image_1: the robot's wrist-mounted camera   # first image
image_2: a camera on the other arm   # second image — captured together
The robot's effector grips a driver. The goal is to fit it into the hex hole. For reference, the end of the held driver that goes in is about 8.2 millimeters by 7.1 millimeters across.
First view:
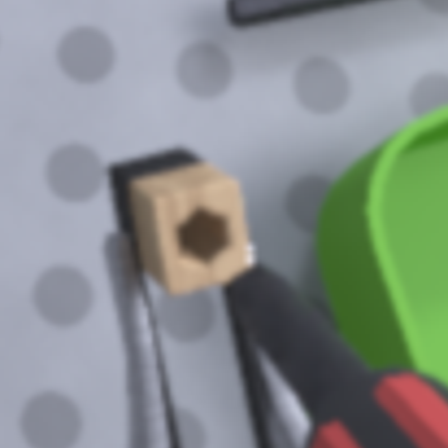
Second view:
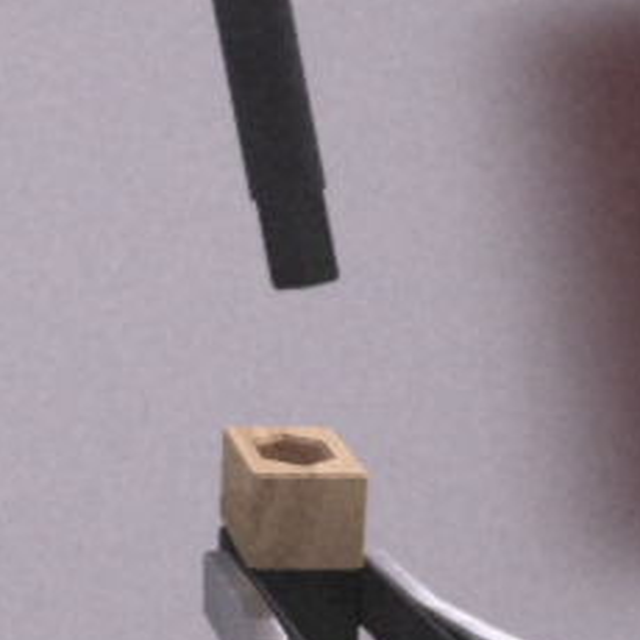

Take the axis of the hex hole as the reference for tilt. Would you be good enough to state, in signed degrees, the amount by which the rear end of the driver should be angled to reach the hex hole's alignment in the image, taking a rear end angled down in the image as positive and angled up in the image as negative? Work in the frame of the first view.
+6°
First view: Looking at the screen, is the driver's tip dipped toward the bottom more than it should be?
Yes
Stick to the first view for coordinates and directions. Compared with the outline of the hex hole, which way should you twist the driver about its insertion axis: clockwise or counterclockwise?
Twist it counterclockwise.
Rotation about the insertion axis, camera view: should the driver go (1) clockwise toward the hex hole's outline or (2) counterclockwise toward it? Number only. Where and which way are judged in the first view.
2
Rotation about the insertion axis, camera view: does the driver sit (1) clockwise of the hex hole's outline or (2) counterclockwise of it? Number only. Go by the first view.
1
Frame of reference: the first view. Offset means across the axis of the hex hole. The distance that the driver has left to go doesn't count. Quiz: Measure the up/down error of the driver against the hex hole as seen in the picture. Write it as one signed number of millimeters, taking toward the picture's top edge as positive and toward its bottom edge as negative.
-1.9 mm
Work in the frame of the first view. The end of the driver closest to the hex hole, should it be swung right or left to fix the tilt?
It should be swung left.
